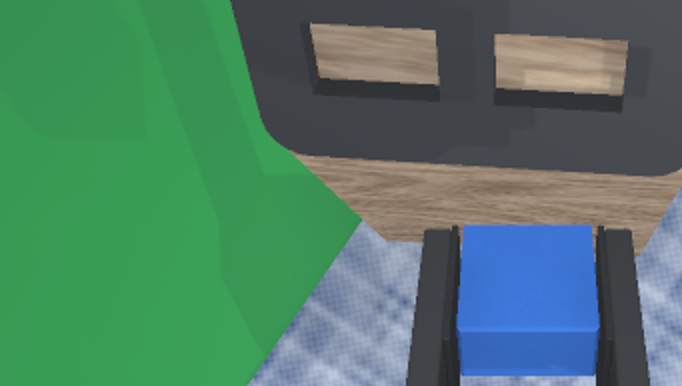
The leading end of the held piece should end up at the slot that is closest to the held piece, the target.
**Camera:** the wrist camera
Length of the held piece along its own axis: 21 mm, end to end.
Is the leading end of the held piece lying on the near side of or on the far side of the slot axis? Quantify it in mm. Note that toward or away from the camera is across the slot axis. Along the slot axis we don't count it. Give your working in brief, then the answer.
Leading end at (527, 248), slot at (559, 74)
Gap along the axis ≈ 35.4 mm
Pushed straight in, it lands at (542, 105)
Its miss has a component of 32.2 px to the far side
Scale that way ≈ 4.93 px/mm
Offset = 32.2 / 4.93 = 6.5 mm
Final answer: 6.5 mm to the far side
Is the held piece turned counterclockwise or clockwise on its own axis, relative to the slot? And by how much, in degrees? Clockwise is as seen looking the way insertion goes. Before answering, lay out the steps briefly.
Across its leading end, its midline runs from (468, 248) to (586, 247)
Matched to the slot, that would run from (468, 247) to (586, 248)
So it's rolled about 1° counterclockwise
Final answer: 1 degree counterclockwise
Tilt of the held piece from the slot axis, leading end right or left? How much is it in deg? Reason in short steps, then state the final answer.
Leading end at (527, 248)
20 mm back along its center line: (528, 349)
If it were straight, that would be at (516, 353)
The difference has a component of 11.1 px right
At about 7.51 px/mm, that's 11.1 / 7.51 = 1.5 mm
Its back end leans asin(1.5 / 20) = 4° that way, so its leading end points left
Final answer: 4 degrees left
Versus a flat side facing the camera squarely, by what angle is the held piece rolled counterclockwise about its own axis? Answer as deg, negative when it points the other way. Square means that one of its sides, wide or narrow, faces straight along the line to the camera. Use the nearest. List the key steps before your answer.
Across its leading end, its midline runs from (468, 248) to (586, 247)
Square to the camera, that would run from (468, 248) to (586, 247)
So it's rolled about 0°
Final answer: 0
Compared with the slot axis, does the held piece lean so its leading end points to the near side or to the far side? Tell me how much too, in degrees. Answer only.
3 degrees to the far side
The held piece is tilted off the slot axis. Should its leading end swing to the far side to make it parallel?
No
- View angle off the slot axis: 34 degrees
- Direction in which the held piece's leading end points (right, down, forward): [0.00, -0.73, 0.69]
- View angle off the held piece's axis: 42 degrees
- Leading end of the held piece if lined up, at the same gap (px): (546, 217)
